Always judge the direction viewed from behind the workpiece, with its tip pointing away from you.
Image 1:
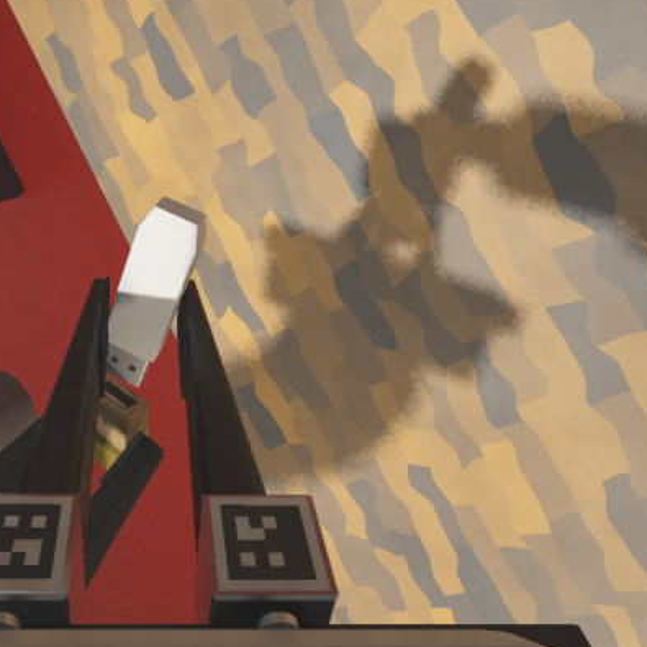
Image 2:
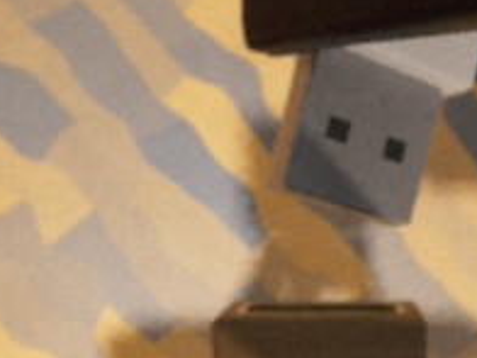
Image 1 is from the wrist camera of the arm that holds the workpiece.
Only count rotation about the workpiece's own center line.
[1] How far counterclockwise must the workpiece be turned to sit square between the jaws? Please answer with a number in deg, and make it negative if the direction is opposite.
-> 21
